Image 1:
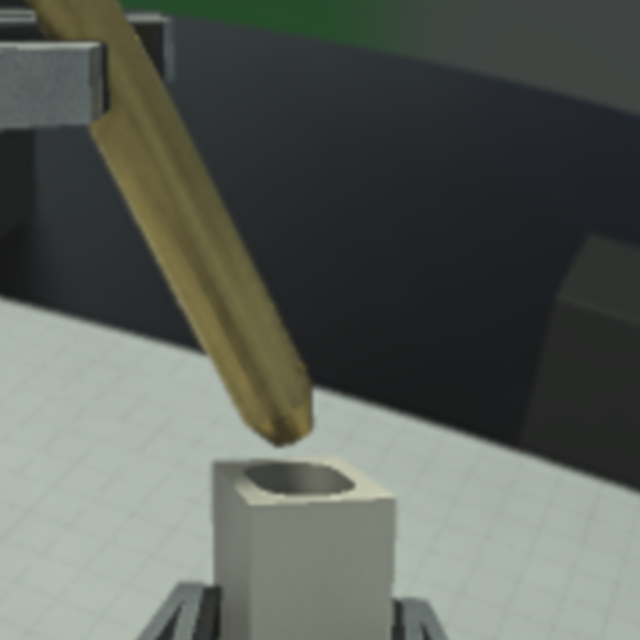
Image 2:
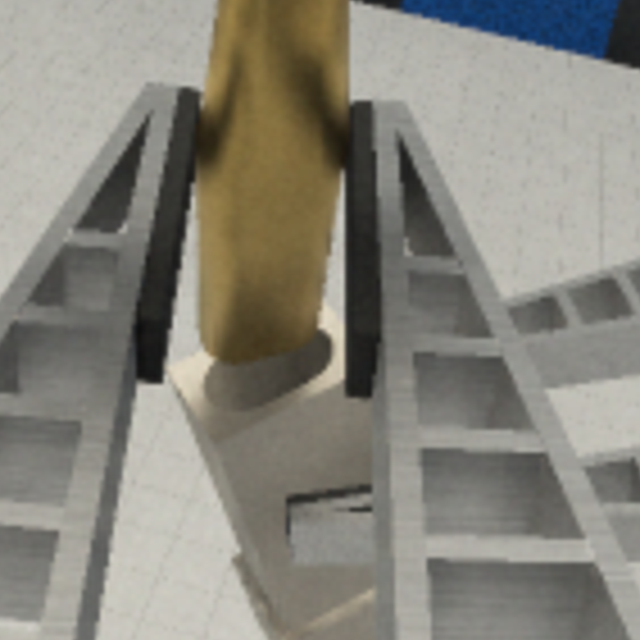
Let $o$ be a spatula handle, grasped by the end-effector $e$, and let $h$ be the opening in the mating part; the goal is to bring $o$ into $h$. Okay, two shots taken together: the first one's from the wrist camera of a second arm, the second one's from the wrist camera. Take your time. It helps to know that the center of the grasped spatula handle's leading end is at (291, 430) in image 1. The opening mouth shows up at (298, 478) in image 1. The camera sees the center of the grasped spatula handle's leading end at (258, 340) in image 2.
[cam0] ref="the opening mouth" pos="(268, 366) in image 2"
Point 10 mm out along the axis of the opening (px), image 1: (299, 380)
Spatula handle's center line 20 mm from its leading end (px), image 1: (203, 254)
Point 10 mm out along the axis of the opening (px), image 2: (246, 301)
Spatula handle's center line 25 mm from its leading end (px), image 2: (266, 231)
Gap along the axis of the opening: 4.9 mm
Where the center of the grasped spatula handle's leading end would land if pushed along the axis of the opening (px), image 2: (268, 371)
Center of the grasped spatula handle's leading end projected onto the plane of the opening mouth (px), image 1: (290, 477)
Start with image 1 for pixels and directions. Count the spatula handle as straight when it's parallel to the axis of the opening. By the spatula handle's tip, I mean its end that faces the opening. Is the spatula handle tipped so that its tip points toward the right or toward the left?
Its tip points toward the right.
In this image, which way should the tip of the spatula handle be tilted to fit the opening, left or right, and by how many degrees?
Left, 25.1 degrees
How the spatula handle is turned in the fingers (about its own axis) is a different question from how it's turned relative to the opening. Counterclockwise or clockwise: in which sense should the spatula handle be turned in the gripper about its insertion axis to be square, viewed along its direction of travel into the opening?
Clockwise
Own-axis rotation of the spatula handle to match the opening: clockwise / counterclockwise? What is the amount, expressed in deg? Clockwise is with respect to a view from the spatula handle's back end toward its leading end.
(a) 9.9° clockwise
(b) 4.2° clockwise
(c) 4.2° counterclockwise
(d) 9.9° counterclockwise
d
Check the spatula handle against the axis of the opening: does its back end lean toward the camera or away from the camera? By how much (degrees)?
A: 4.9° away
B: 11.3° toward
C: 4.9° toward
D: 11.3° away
B
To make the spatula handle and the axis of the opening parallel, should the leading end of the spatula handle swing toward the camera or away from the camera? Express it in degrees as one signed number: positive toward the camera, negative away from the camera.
11.3
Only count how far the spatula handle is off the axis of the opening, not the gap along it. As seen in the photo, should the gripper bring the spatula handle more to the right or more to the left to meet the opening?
It should bring it more to the right.
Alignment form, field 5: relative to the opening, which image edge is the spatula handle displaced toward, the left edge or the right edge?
Left edge
